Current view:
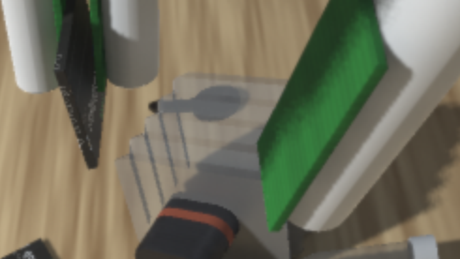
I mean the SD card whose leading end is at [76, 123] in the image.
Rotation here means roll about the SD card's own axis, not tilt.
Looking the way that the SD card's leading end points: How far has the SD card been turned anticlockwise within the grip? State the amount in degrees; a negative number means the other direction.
-10
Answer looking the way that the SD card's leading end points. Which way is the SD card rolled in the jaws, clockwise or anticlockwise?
clockwise
